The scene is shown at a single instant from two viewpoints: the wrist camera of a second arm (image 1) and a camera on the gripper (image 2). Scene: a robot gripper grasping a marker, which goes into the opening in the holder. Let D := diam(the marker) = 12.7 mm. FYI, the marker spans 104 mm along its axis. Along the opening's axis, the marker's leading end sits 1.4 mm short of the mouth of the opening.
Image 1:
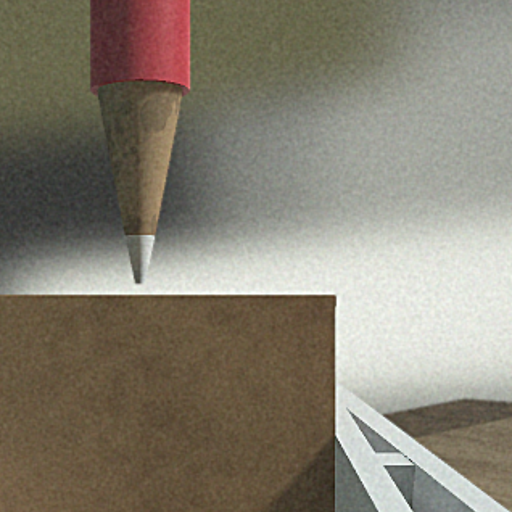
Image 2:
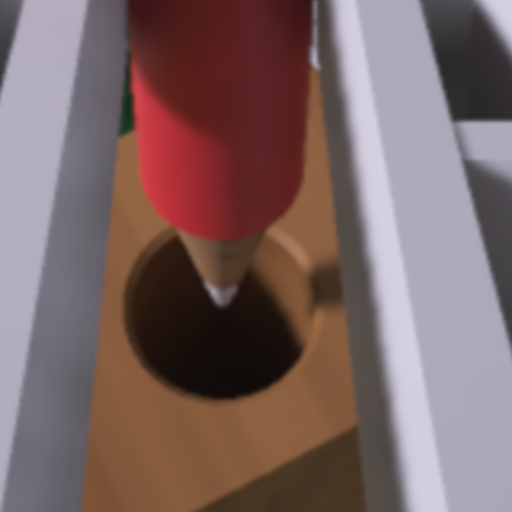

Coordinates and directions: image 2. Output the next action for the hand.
It's lined up and straight, so guide it straight in.
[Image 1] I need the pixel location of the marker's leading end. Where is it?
(140, 284)
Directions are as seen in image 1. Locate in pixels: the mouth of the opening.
(140, 294)
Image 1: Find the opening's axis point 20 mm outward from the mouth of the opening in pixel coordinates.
(139, 137)
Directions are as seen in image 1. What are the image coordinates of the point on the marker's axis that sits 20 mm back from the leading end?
(139, 126)
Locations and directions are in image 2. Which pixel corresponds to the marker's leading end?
(222, 298)
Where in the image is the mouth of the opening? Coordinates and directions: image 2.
(222, 305)
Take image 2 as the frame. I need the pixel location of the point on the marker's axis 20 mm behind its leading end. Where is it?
(222, 190)
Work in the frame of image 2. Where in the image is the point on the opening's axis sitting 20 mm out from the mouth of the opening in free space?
(222, 198)
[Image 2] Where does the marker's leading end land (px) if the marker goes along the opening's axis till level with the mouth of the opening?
(222, 305)
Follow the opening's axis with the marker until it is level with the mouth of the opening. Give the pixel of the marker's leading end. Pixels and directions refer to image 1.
(140, 294)
